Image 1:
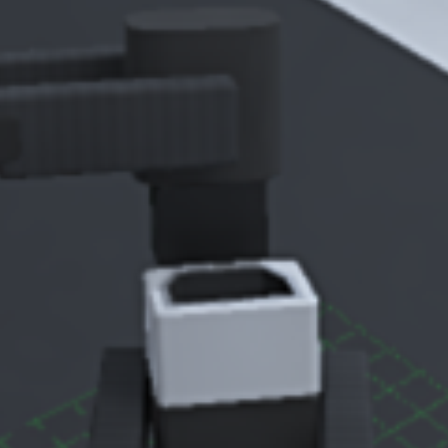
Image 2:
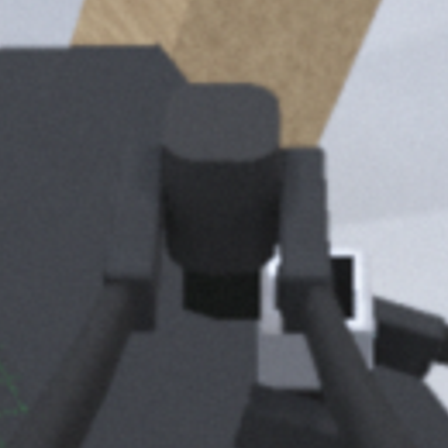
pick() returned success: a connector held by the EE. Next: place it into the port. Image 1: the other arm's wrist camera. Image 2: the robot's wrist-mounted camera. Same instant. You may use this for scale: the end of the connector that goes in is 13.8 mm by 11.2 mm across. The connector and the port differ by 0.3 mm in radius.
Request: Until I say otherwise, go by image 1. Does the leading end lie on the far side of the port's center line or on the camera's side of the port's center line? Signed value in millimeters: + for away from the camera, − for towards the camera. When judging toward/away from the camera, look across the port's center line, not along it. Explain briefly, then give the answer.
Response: Image 1: leading end at (206, 250), port at (227, 284)
Image 2: leading end at (223, 288), port at (315, 286)
Let g be the gap along the axis, d the offset away from image 1's camera, and s the offset to the right in image 1
s ≈ -2.4 mm
In image 1 it looks 4.5 mm out along the axis: 0.95 g + 0.31 d = 4.5
In image 2 it looks -13.3 mm across the axis (right is positive): -1.0 d + 0.09 s = -13.3
Solving: g = 0.5 mm, d = 13.1 mm
=> +13.1
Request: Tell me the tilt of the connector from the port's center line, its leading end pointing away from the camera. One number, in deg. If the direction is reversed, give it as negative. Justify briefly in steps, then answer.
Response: If it were straight, the connector would be seen about 73° from end-on
It's seen about 72° from end-on
Its rear end leans 73 - 72 = 1° towards the camera, so its leading end points away from the camera
=> +1
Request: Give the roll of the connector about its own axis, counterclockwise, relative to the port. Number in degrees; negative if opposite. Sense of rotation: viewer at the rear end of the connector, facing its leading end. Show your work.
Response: Across its leading end, its midline runs from (152, 253) to (260, 246)
Matched to the port, that would run from (152, 253) to (260, 247)
So it's rolled about 1° counterclockwise
=> +1
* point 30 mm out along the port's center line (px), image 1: (219, 34)
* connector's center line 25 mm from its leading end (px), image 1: (202, 56)
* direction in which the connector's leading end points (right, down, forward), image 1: [0.00, 0.92, 0.39]
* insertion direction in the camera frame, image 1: [0.02, 0.93, 0.37]
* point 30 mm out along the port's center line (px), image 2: (318, 118)
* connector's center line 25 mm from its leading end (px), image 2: (222, 149)
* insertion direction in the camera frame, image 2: [-0.02, 0.80, 0.61]
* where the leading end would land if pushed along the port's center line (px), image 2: (223, 290)
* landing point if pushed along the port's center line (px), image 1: (207, 252)
